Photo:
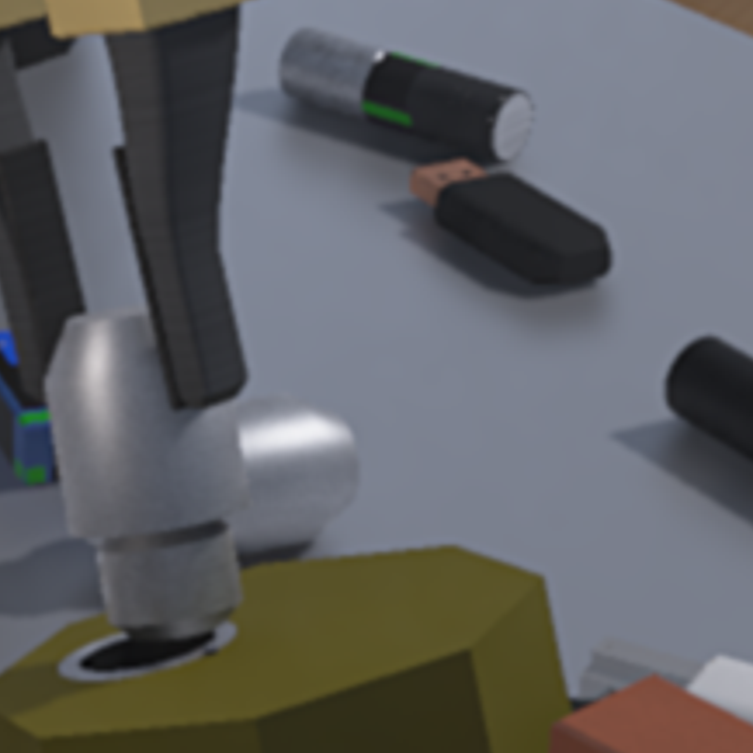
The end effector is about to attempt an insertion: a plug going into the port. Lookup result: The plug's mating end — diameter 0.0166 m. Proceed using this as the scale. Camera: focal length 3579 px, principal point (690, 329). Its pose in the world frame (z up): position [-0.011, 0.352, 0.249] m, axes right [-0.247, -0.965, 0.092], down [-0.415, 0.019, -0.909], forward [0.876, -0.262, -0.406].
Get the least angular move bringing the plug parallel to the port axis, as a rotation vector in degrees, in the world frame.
[-3, -4, 2]
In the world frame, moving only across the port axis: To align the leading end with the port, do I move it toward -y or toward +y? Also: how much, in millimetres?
4.0 mm +y
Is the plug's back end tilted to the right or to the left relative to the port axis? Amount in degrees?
3 degrees right
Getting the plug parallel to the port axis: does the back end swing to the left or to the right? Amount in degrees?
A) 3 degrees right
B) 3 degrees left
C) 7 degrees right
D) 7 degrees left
B
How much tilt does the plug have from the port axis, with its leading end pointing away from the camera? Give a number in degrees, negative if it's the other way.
-4
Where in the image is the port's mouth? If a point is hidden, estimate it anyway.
(147, 649)
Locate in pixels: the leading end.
(178, 629)
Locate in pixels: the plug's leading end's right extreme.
(225, 621)
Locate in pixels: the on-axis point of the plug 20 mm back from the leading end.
(152, 470)
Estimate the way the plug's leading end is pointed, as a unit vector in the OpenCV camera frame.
[0.14, 0.98, 0.11]
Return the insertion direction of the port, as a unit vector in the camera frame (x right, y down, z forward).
[0.18, 0.96, 0.20]
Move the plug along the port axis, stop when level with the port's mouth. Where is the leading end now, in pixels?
(182, 645)
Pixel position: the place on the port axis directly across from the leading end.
(144, 633)
